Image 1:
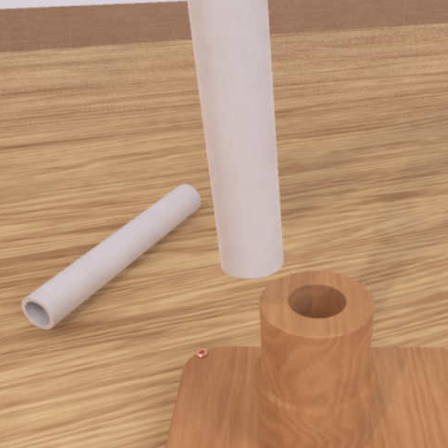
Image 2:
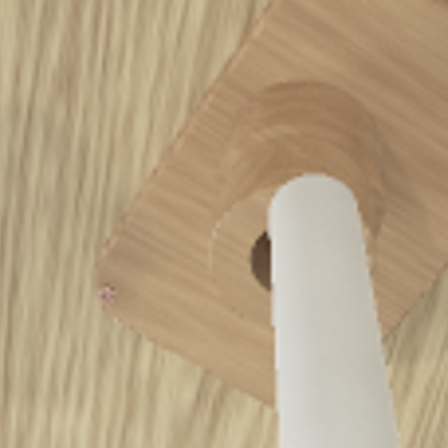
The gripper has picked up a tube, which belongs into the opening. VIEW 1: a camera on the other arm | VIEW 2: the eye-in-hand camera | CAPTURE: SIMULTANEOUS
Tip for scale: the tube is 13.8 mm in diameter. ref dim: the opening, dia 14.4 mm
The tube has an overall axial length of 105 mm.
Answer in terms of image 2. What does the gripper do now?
Swing the tube's tail end 4° left, pivoting on its tip. Move the tube 2.9 mm left and 15.6 mm away from the camera. Then push it straight in.
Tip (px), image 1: [252, 263]
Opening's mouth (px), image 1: [317, 300]
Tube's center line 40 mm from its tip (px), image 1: [234, 72]
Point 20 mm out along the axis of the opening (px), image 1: [319, 228]
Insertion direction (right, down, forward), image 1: [-0.03, 0.78, 0.62]
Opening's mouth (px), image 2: [292, 260]
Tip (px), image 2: [313, 215]
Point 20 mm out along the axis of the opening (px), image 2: [287, 319]
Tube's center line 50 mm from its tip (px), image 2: [332, 385]
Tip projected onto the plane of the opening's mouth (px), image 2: [316, 179]
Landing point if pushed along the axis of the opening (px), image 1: [254, 313]
